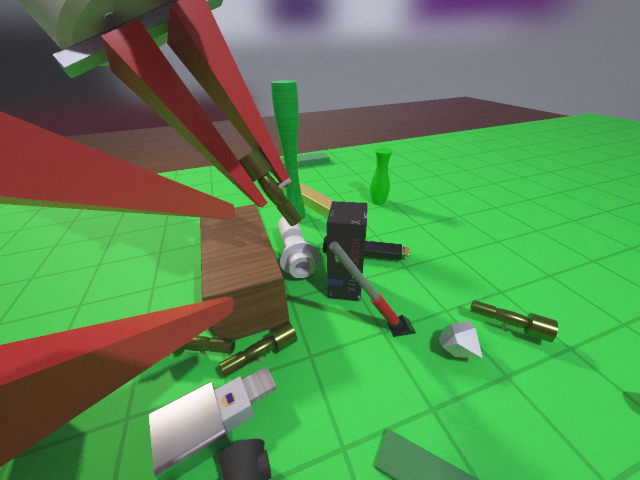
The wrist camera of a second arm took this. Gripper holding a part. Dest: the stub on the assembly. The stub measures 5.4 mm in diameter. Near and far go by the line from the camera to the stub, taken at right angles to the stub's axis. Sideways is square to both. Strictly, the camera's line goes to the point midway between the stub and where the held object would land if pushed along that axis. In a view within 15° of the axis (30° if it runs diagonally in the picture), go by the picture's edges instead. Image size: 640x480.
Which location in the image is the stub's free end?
[333, 245]
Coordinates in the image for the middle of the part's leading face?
[296, 221]
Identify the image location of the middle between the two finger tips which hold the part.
[276, 195]
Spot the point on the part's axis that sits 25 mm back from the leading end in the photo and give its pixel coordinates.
[273, 190]
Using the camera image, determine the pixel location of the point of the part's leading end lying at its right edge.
[302, 217]
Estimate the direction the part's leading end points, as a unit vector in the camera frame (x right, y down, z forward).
[0.54, 0.74, 0.40]
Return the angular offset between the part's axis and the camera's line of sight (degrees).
72°
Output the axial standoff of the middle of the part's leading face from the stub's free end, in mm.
7.0 mm
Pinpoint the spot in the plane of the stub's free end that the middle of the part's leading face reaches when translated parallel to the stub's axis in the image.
[302, 228]
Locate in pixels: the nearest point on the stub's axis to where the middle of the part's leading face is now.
[326, 236]
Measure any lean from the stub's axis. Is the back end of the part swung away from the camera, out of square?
Yes
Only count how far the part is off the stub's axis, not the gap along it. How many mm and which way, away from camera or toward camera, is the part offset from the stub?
35.9 mm away from the camera.
